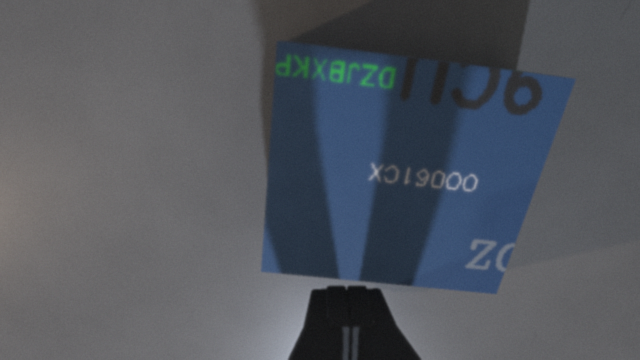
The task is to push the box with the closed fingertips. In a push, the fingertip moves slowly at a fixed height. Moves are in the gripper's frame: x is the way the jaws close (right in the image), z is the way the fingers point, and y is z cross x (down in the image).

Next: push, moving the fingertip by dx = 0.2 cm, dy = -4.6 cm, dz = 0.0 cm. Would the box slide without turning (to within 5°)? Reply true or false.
false
